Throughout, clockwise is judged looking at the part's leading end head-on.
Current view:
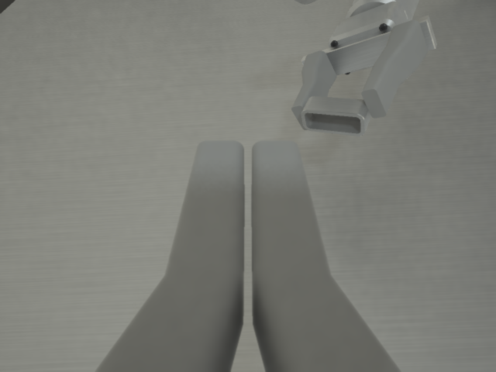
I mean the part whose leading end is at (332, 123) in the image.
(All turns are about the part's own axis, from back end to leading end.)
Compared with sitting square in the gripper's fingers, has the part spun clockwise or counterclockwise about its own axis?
Clockwise
